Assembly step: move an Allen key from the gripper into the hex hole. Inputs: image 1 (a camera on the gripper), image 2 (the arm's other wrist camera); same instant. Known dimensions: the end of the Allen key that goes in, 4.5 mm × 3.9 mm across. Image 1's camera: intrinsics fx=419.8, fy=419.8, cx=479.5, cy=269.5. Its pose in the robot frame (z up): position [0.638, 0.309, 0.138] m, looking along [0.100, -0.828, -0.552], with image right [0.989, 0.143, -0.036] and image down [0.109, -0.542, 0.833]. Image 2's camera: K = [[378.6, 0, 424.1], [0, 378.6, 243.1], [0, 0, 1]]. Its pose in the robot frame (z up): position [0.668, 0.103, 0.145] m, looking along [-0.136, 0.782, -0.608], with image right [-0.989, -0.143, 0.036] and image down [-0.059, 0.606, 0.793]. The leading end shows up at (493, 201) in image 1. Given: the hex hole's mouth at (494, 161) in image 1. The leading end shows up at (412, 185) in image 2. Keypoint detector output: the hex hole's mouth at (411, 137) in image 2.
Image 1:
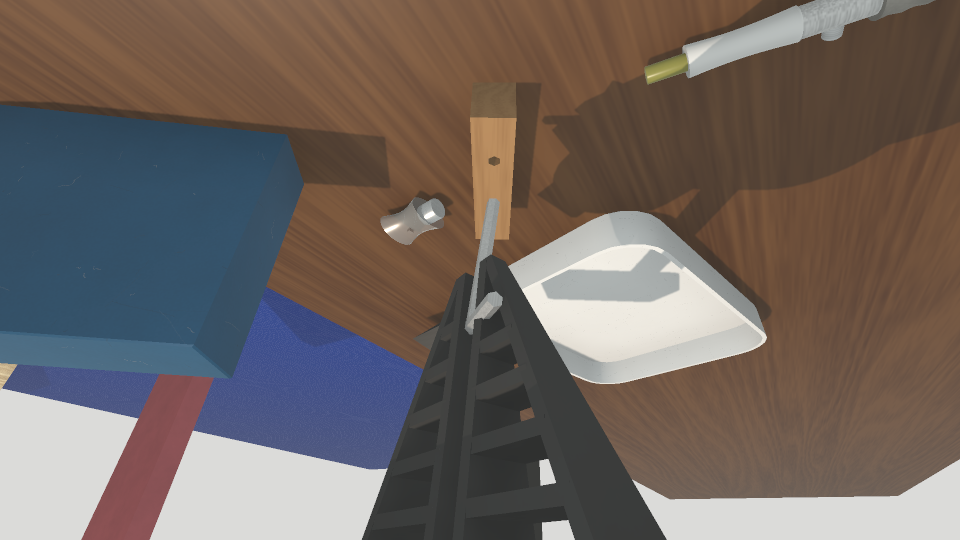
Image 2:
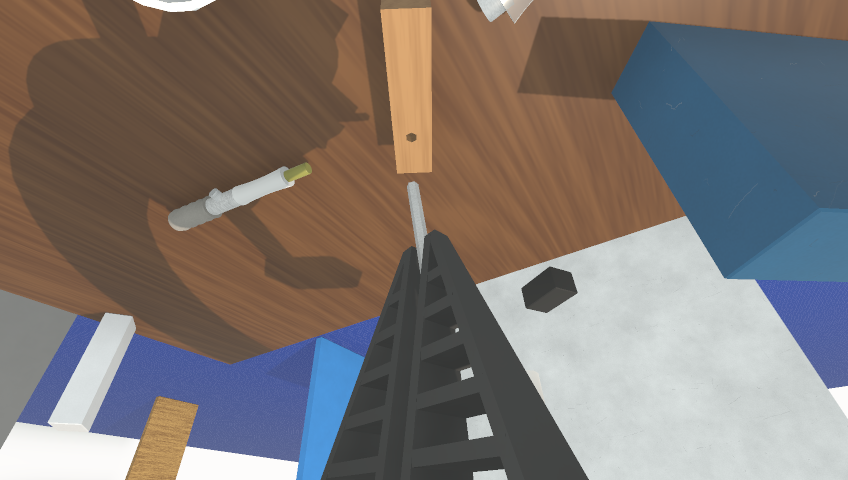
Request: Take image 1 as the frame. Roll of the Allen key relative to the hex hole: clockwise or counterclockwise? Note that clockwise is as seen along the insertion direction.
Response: Clockwise

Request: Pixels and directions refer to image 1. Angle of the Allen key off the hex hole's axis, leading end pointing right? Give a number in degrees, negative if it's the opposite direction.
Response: +6

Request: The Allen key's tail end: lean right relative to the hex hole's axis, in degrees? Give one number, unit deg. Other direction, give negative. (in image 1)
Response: -6

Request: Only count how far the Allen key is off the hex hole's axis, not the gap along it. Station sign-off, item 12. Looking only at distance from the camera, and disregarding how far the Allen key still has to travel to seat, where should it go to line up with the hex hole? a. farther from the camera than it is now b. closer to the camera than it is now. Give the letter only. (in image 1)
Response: a

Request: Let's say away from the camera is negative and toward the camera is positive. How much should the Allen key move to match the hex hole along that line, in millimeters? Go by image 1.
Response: -3.7 mm

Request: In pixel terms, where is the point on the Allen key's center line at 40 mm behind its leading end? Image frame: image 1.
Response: (476, 302)

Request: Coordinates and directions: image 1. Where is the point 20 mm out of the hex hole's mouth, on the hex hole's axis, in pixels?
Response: (493, 200)

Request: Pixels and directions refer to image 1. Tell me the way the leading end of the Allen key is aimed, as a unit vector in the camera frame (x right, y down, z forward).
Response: [0.14, -0.82, 0.56]

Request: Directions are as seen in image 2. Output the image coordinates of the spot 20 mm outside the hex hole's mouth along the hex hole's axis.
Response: (412, 170)

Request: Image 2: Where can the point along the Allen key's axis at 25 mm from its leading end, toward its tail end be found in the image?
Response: (421, 236)

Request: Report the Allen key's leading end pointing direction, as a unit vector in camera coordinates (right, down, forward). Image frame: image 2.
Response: [-0.14, -0.79, 0.59]

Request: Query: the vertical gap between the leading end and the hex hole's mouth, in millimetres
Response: 24.2 mm

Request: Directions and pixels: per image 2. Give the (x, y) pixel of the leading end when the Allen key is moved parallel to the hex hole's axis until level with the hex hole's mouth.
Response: (411, 144)

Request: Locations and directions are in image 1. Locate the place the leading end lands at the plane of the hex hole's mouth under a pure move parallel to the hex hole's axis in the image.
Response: (494, 153)

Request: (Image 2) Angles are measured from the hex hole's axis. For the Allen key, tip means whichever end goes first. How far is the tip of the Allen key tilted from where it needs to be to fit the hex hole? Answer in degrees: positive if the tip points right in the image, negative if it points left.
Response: -6°

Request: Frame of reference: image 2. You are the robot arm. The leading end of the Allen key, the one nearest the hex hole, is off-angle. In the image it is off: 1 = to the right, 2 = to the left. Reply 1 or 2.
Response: 2
